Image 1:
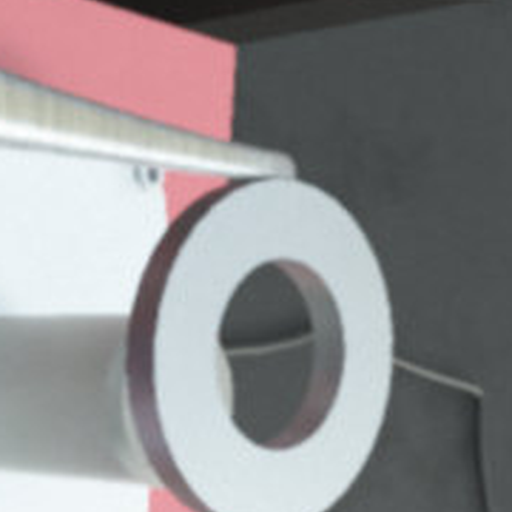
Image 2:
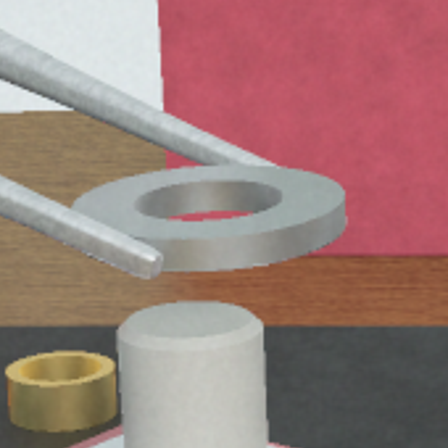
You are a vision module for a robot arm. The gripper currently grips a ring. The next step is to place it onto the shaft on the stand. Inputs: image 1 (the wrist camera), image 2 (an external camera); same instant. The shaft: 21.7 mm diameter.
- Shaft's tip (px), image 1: (179, 400)
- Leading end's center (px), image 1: (252, 352)
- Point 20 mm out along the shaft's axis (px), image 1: (301, 405)
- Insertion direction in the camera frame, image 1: [-0.73, 0.04, 0.68]
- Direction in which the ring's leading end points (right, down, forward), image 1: [-0.73, 0.01, 0.68]
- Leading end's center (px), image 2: (210, 231)
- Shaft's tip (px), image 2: (189, 319)
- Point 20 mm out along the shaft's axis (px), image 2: (182, 187)
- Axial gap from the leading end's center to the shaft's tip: 12 mm
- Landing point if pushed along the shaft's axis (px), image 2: (214, 309)
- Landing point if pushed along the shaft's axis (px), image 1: (181, 351)

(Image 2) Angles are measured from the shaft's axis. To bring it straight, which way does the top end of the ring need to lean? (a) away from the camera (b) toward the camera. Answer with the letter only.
a

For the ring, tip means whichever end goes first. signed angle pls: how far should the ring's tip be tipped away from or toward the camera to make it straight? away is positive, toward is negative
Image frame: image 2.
-2°

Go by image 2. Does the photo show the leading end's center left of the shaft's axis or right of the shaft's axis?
Right

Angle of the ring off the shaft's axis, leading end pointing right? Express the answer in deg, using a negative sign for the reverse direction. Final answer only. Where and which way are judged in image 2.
1

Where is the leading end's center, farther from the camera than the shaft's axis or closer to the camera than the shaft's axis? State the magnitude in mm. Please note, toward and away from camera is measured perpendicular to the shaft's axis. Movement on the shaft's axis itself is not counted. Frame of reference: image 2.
Farther, 5 mm

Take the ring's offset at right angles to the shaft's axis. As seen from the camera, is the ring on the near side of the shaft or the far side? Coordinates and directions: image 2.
far
